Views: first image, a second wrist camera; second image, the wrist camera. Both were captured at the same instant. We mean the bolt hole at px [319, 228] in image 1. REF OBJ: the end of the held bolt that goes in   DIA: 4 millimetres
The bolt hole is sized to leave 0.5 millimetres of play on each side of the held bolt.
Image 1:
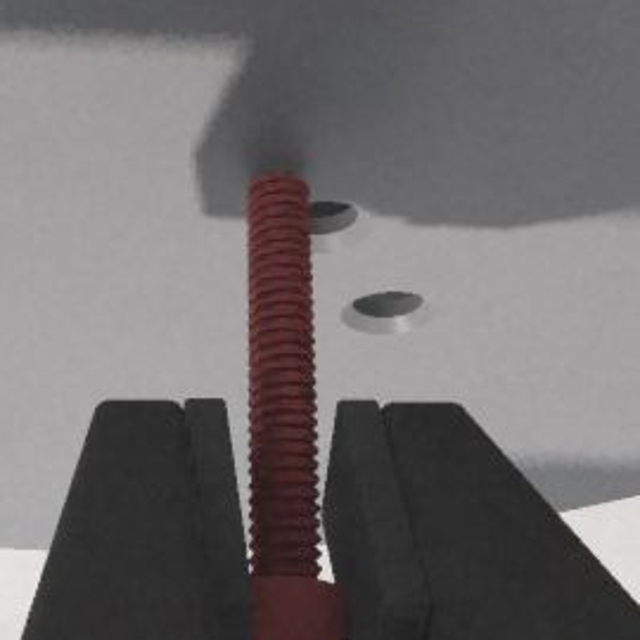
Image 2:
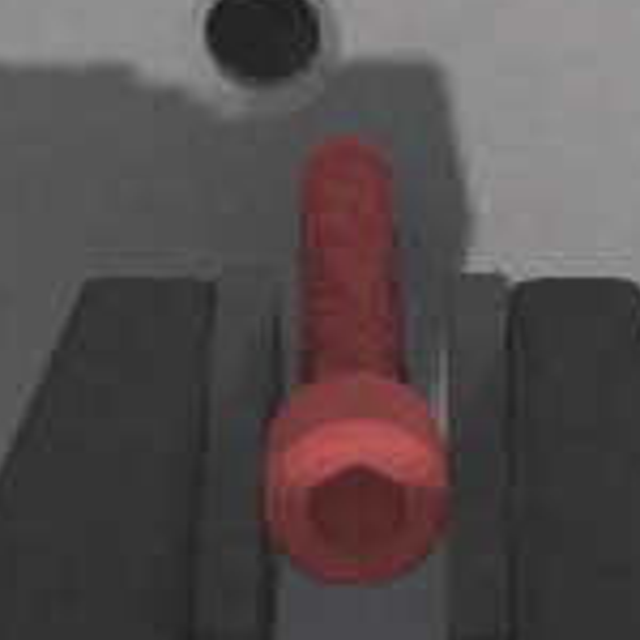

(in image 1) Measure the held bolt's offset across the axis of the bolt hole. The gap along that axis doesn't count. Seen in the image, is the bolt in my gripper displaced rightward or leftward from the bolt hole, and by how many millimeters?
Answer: Leftward, 2 mm

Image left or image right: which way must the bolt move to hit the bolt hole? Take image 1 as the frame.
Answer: Image right

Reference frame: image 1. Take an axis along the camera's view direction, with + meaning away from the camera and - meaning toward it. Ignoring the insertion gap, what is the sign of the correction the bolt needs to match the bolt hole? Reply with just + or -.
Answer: +

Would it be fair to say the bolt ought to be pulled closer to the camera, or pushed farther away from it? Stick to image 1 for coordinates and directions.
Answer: pushed

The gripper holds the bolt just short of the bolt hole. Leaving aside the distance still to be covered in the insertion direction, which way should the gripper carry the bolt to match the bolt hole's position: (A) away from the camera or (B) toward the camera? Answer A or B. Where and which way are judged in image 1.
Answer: A
